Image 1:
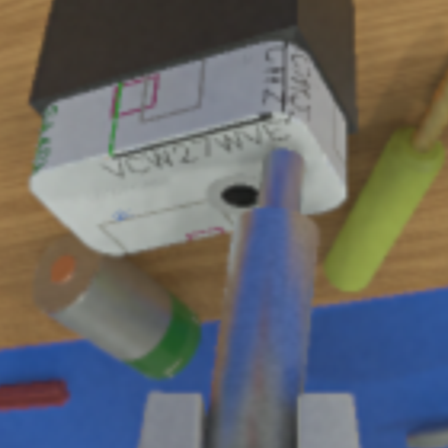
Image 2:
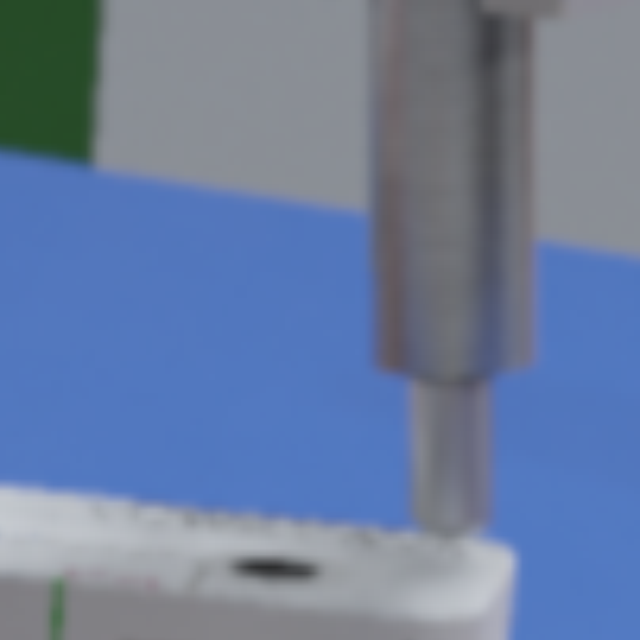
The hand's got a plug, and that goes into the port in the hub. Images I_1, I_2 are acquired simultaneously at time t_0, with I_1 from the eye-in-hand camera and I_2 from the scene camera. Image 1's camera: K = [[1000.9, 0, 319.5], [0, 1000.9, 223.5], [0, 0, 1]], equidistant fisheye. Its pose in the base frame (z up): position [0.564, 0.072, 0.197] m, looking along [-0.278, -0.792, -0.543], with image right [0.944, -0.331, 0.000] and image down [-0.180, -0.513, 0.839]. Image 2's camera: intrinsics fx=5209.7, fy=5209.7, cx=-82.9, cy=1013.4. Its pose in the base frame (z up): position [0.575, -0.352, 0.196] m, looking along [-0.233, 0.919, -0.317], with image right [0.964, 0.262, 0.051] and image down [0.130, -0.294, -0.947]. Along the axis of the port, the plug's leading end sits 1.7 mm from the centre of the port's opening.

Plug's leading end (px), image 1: [285, 156]
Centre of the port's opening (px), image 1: [241, 196]
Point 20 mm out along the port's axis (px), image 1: [235, 324]
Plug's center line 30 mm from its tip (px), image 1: [259, 372]
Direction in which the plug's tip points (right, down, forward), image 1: [0.08, -0.86, 0.51]
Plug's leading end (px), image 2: [452, 531]
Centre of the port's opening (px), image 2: [274, 569]
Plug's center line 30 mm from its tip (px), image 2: [450, 64]
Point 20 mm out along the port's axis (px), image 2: [297, 258]
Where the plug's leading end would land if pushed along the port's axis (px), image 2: [450, 557]
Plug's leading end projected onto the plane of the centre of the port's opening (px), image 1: [285, 145]
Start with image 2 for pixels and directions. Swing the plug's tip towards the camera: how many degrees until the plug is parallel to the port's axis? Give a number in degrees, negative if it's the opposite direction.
0
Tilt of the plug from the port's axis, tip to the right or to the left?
Right
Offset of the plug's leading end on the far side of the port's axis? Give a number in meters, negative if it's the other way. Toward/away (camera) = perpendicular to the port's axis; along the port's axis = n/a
0.0070
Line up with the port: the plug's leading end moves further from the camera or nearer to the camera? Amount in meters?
Nearer, 0.0070 m
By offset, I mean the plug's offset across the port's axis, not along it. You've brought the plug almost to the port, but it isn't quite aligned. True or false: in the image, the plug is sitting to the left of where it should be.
False
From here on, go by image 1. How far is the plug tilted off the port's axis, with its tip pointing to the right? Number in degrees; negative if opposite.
4
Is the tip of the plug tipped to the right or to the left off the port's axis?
Right
